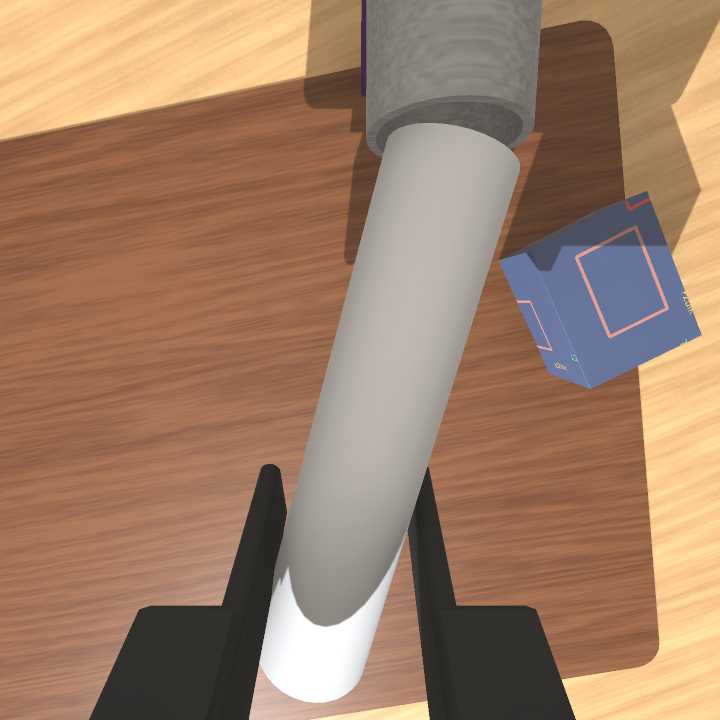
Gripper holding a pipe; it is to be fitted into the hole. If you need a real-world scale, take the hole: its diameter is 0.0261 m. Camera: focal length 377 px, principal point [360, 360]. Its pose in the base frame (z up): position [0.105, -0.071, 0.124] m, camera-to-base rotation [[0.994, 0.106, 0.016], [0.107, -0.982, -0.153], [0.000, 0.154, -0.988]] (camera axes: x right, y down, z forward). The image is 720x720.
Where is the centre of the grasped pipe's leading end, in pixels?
[450, 160]

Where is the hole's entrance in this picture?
[446, 138]

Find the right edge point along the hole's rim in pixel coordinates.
[521, 131]

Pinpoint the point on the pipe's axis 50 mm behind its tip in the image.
[379, 409]

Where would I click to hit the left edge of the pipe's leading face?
[387, 148]

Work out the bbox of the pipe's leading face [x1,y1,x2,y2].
[386, 123, 520, 187]

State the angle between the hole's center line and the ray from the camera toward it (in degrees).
69°

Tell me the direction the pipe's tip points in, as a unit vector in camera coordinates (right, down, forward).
[0.26, -0.96, -0.14]

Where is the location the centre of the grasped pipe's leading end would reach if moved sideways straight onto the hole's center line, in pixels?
[445, 158]

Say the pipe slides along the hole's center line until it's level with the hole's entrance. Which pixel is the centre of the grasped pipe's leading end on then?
[451, 140]

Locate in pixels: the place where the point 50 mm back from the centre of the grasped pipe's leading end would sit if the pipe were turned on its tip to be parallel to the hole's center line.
[442, 417]

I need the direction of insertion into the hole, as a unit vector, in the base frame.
[-0.11, 0.99, 0.00]

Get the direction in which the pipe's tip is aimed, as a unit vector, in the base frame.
[0.16, 0.99, -0.01]

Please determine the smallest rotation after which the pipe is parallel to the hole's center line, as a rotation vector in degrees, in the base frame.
[1, 0, 15]

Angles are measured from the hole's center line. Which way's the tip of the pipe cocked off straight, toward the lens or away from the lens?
Away

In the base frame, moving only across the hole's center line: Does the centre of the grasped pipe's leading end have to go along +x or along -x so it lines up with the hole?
-x

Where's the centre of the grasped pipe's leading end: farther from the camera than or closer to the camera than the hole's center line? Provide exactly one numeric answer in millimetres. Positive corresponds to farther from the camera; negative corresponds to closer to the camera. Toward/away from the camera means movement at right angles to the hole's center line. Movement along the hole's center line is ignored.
1.1

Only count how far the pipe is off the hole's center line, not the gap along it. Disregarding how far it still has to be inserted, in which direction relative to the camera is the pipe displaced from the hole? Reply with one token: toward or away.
away

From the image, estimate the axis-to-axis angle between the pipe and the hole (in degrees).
15°
